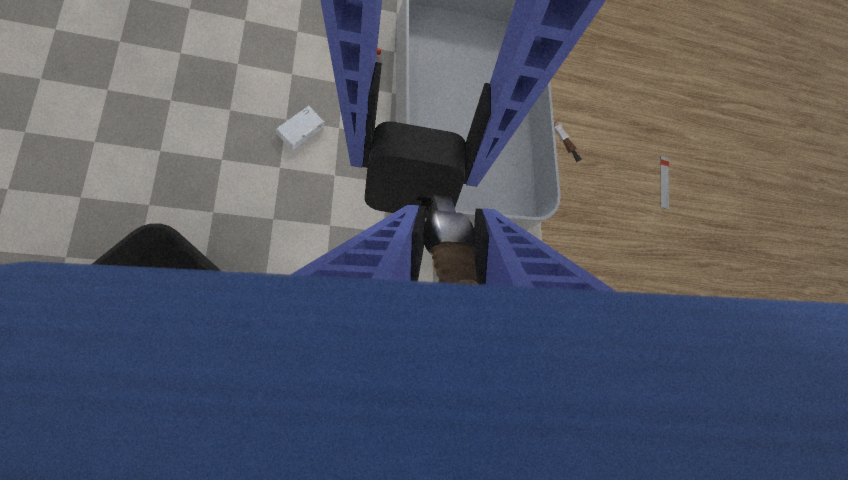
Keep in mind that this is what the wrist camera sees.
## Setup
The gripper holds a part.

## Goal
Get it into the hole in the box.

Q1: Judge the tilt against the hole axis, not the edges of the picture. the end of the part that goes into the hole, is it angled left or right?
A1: left

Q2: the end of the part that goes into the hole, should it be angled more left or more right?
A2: right

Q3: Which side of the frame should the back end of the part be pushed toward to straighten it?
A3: Left

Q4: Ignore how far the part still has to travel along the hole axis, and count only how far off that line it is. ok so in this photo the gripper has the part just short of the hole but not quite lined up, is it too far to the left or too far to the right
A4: too far to the right

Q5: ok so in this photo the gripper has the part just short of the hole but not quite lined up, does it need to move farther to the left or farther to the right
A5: farther to the left

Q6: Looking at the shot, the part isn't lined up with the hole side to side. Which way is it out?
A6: Right

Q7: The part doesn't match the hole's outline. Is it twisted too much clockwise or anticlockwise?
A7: clockwise

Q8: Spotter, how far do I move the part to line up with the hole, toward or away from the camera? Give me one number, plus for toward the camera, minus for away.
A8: -10 mm

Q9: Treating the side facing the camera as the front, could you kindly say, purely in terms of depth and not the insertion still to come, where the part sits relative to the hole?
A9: In front of it

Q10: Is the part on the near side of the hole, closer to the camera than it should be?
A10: Yes

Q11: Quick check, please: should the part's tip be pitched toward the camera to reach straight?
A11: Yes

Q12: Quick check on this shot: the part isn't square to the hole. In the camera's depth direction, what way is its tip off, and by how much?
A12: Away from the camera, 2°
